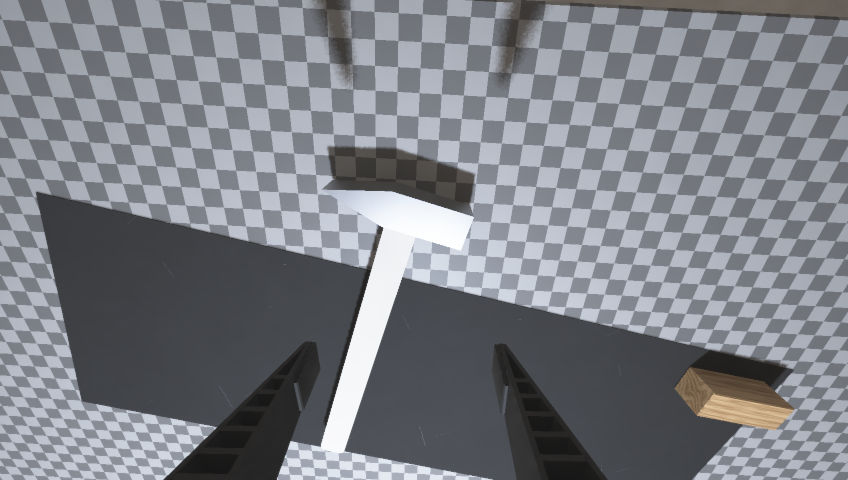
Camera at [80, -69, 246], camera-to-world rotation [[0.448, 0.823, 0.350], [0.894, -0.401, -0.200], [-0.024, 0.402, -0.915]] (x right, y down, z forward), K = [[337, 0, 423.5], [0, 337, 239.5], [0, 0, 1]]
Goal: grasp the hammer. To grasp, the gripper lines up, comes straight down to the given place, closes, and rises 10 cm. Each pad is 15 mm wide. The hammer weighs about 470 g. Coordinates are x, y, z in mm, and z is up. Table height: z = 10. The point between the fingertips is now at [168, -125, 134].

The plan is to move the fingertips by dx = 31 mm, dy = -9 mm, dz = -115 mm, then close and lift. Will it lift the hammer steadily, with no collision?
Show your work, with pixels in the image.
Open fingertips: [376, 281] and [472, 282]
Their height above the table: 8 mm
Way in: a finger hits the hammer at [371, 280].
Answer: No

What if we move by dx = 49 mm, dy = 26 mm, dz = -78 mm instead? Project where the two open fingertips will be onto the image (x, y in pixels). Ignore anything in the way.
[425, 311] and [536, 312]

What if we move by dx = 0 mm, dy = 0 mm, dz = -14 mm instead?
[327, 334] and [487, 336]
